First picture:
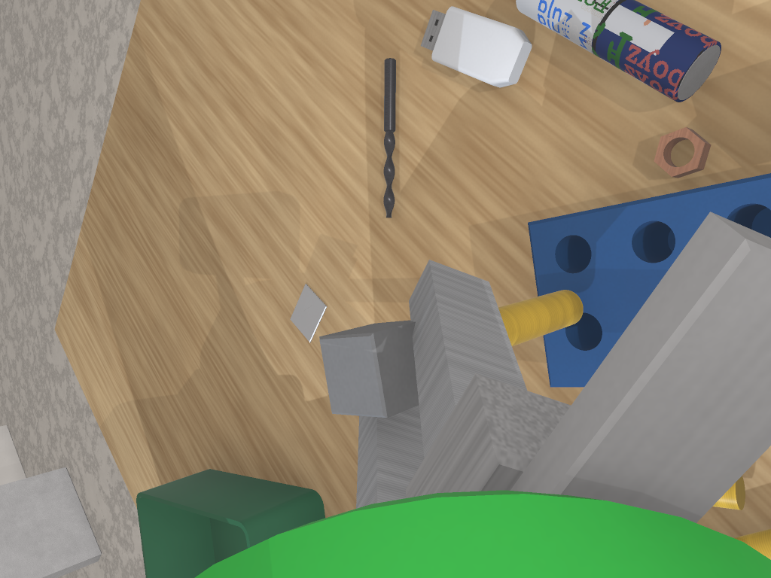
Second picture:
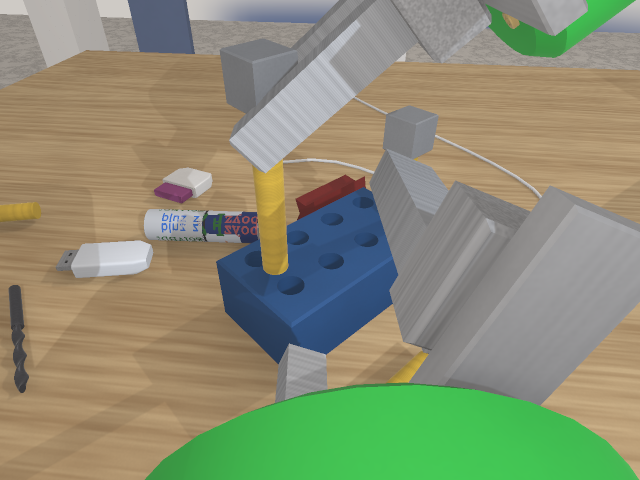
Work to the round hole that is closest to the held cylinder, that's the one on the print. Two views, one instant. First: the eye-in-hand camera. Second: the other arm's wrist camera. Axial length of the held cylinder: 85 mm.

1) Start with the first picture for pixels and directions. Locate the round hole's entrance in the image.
[583, 331]
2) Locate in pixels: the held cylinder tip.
[566, 307]
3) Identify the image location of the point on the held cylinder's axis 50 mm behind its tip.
[461, 340]
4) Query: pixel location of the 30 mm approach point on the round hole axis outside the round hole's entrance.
[533, 347]
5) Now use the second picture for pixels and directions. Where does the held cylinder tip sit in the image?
[275, 265]
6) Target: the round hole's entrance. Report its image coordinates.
[290, 285]
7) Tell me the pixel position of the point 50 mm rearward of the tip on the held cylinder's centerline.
[267, 158]
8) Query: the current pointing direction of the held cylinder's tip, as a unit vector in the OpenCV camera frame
[-0.01, 0.76, 0.65]
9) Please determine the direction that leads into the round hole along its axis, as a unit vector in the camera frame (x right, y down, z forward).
[-0.01, 0.80, 0.61]
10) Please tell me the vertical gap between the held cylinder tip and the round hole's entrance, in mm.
6 mm
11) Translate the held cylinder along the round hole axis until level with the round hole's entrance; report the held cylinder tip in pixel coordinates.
[276, 277]
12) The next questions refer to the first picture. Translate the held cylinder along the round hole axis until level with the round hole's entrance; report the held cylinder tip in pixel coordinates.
[575, 305]
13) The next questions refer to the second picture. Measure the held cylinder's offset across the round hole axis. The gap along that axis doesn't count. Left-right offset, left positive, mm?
6 mm
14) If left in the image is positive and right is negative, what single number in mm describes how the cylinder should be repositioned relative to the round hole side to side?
-6 mm
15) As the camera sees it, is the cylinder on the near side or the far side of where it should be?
the far side
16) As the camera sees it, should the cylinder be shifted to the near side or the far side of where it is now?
the near side
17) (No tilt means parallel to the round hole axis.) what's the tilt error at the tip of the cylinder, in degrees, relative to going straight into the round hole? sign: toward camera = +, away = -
-3°
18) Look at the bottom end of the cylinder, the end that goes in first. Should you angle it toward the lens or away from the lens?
toward
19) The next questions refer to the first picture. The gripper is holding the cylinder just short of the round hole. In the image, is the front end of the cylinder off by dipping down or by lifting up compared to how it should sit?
up
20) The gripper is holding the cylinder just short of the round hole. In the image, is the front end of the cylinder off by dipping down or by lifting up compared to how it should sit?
up
